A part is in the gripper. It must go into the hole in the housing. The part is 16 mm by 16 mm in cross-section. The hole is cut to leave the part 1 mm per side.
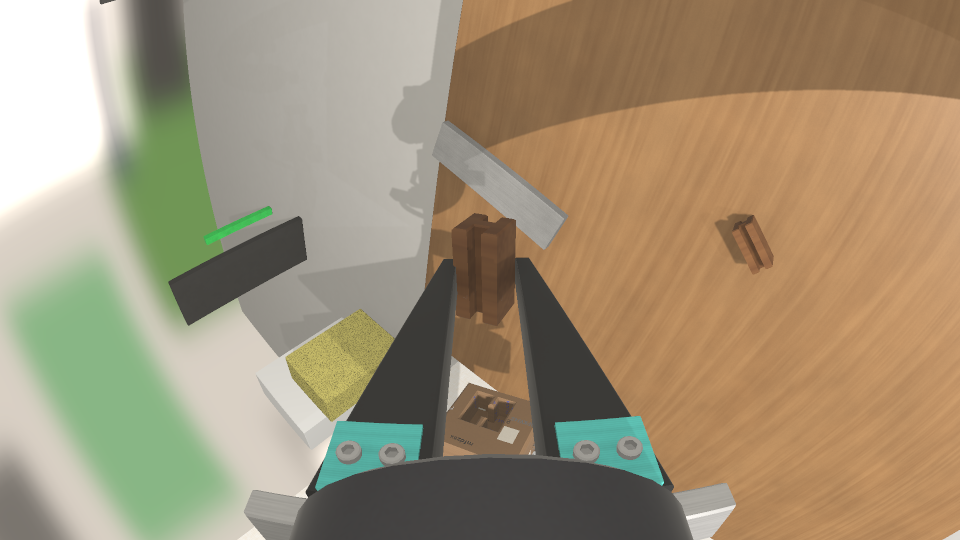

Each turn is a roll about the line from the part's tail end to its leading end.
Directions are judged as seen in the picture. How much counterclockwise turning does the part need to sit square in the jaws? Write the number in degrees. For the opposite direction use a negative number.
25
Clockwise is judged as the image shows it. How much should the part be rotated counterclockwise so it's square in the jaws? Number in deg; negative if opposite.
25
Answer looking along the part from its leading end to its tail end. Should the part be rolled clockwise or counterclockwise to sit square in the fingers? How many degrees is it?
clockwise, 25 degrees
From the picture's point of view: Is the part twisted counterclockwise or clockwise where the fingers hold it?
clockwise
